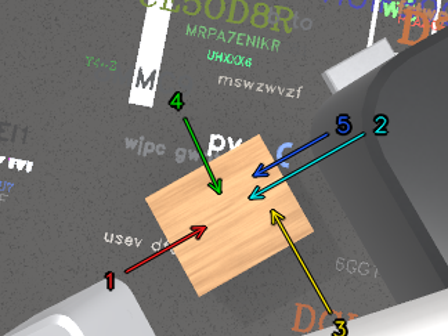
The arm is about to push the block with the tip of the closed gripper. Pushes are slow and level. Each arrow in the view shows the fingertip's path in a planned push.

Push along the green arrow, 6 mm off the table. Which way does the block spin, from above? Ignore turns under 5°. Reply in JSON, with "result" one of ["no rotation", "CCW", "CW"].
{"result": "no rotation"}
